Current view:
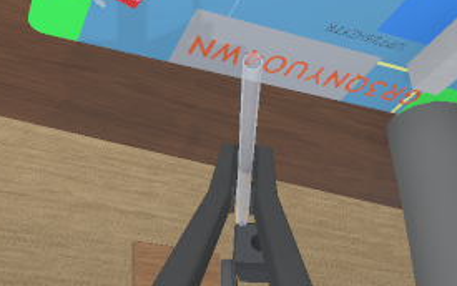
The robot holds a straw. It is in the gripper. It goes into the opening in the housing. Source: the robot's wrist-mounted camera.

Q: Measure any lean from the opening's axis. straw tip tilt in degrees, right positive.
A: -4.9

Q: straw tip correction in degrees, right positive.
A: 4.9

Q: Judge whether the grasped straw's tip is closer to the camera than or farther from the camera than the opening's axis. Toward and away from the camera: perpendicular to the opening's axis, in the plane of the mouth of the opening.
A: Farther

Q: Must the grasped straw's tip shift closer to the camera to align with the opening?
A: Yes

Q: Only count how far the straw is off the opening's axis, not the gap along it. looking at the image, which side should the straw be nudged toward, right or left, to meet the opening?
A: right

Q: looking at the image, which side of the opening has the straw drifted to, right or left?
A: left

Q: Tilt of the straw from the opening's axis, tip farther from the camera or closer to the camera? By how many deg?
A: Farther, 1.4°

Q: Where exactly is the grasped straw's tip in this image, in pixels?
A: (241, 220)

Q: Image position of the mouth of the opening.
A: (259, 242)

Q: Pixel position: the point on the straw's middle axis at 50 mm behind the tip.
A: (245, 166)

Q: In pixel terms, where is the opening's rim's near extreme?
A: (260, 250)

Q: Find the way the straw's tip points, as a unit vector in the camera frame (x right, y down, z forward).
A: [0.01, 0.41, 0.91]

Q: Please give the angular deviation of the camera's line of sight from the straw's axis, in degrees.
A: 20.1°

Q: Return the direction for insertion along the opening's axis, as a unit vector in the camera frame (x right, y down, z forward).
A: [0.09, 0.43, 0.90]

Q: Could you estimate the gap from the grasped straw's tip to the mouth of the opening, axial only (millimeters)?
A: 22.2 mm

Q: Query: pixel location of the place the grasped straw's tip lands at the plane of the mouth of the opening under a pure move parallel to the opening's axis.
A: (244, 238)
